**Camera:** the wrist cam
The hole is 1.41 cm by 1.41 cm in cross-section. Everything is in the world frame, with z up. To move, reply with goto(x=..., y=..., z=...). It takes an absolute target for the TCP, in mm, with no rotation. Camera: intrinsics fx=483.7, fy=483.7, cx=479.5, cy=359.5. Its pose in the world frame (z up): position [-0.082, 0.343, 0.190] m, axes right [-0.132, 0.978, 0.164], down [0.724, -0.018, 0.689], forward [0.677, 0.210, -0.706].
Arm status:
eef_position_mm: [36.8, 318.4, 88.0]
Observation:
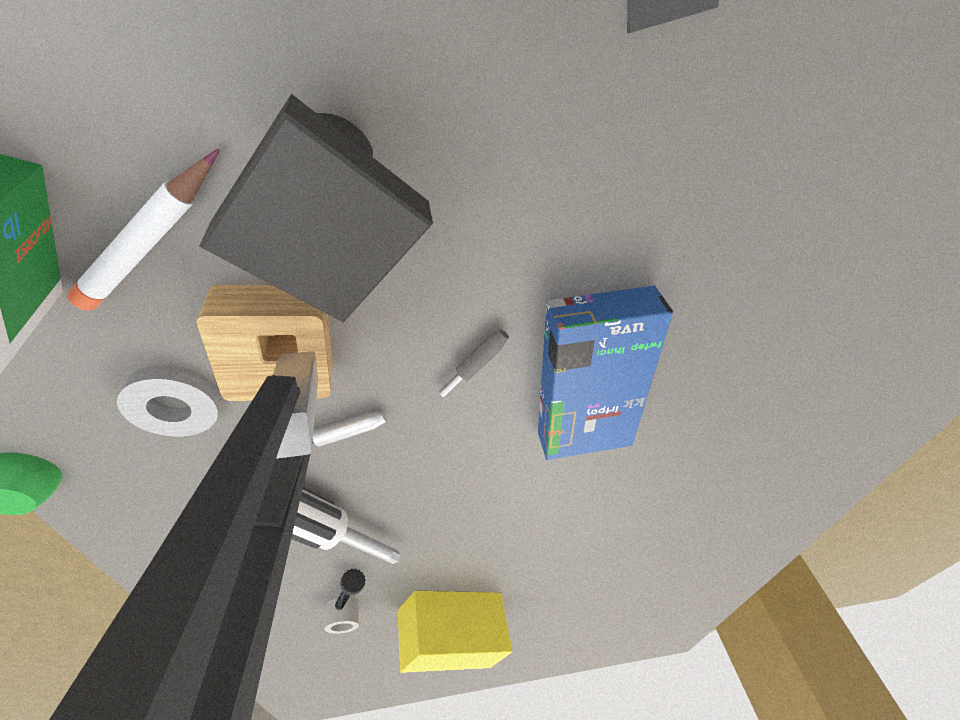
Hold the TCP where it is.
goto(x=36.8, y=318.4, z=88.0)
